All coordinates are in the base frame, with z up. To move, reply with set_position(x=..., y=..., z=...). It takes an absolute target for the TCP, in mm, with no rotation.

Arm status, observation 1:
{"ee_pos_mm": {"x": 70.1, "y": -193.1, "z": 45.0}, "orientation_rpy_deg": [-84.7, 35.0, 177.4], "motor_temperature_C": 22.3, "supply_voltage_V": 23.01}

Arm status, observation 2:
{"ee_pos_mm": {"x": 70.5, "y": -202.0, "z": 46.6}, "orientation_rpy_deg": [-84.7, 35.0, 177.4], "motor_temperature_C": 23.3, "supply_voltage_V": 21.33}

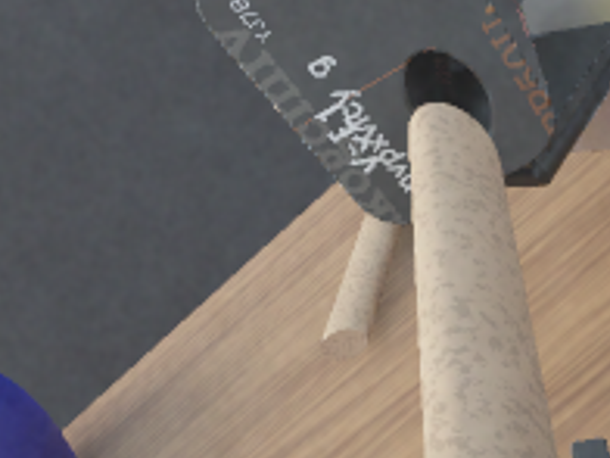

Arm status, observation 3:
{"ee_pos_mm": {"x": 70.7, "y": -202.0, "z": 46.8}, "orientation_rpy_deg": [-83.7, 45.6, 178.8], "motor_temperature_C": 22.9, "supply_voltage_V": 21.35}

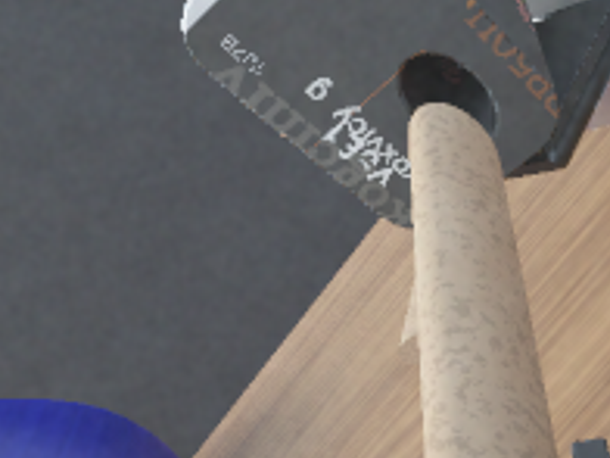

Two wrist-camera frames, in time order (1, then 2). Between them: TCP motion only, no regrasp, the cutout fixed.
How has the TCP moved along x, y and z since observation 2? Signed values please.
{"x": 0.2, "y": 0.0, "z": 0.2}
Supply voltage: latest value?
21.35 V
